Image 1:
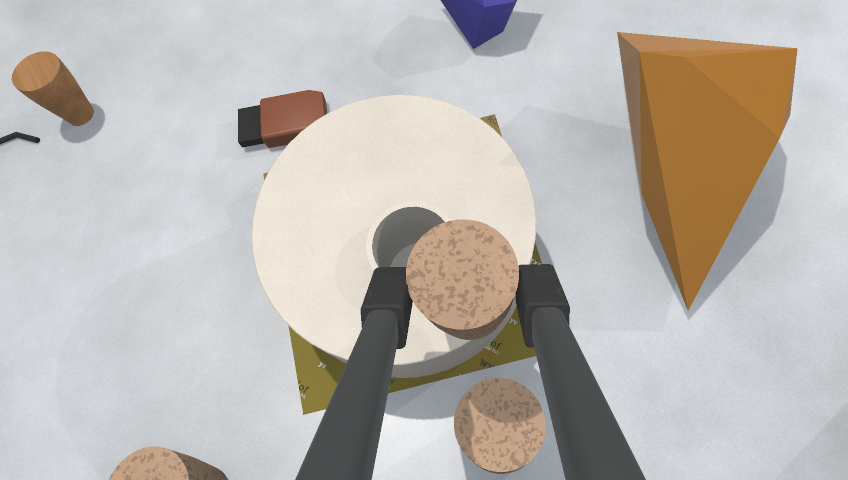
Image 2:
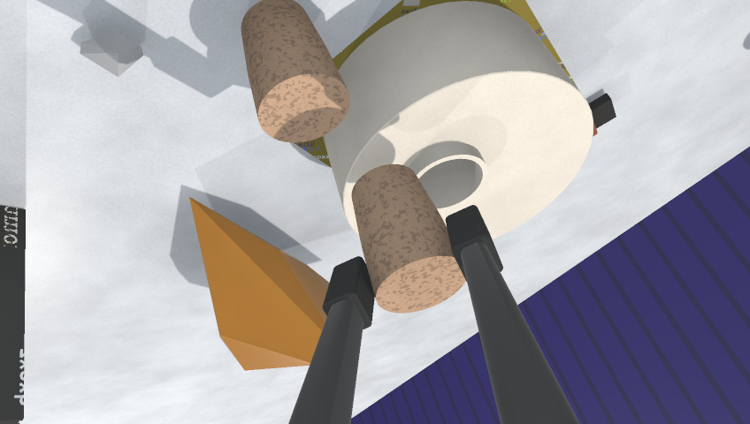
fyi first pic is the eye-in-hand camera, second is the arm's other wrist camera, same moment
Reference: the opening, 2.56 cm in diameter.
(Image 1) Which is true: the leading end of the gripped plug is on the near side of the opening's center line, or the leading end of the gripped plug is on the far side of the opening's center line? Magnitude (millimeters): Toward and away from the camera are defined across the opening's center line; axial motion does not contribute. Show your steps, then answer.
Image 1: leading end at (469, 302), opening at (411, 244)
Image 2: leading end at (384, 189), opening at (448, 184)
Let g be the gap along the axis, d the offset away from image 1's camera, and s the offset to the right in image 1
s ≈ 12.8 mm
In image 1 it looks -22.0 mm out along the axis: 0.32 g + 0.94 d - 0.1 s = -22.0
In image 2 it looks -7.0 mm out along the axis: 0.8 g + 0.57 d + 0.16 s = -7.0
Solving: g = 5.8 mm, d = -24.0 mm
So: 24.0 mm to the near side

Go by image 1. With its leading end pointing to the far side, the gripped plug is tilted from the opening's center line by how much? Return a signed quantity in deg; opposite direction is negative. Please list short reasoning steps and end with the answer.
Leading end at (469, 302)
30 mm back along its center line: (463, 280)
If it were straight, that would be at (467, 277)
The difference has a component of 2.0 px to the near side
At about 3.89 px/mm, that's 2.0 / 3.89 = 0.5 mm
Its rear end leans asin(0.5 / 30) = 1° that way, so its leading end points to the far side
So: 1
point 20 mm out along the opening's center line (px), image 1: (404, 223)
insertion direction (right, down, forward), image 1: [0.09, 0.31, 0.95]
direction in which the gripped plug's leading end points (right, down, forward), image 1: [0.12, 0.29, 0.95]
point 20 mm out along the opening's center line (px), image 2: (468, 229)
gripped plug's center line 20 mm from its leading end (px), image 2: (403, 237)
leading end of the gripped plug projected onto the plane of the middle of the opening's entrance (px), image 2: (380, 176)
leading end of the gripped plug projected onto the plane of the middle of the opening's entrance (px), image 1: (469, 306)

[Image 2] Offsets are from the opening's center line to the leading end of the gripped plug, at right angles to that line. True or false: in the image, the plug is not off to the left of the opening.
False

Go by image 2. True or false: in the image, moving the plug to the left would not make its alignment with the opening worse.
False
